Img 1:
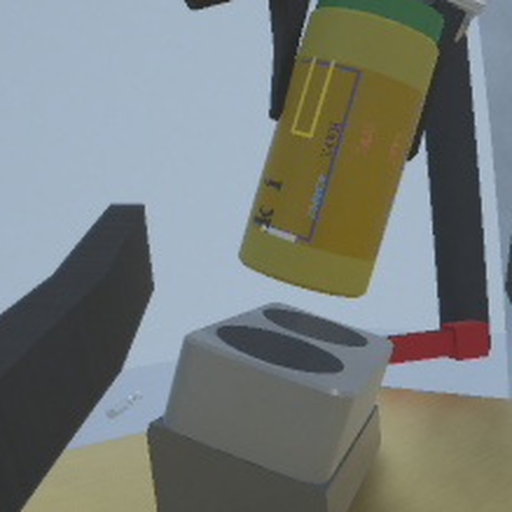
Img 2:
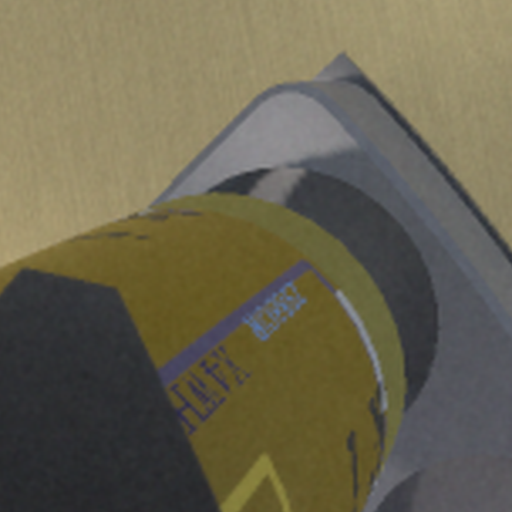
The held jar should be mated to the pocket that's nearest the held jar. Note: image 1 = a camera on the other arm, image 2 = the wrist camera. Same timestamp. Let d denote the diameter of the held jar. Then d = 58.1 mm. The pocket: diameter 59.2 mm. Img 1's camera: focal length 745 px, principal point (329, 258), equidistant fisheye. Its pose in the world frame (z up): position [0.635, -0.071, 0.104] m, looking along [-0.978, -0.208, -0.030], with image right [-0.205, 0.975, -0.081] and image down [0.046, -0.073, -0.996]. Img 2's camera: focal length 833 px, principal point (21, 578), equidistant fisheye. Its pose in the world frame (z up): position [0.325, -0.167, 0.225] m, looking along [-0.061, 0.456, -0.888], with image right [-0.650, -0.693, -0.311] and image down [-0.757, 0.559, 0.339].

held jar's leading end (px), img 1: (300, 277)
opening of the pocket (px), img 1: (280, 348)
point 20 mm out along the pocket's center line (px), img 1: (292, 305)
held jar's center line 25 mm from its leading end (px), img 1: (317, 223)
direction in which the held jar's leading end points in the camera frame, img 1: [-0.29, 0.95, 0.10]
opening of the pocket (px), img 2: (290, 315)
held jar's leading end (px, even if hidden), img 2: (233, 366)
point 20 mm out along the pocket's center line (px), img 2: (259, 344)
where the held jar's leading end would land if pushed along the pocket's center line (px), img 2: (290, 313)
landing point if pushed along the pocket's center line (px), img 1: (279, 348)
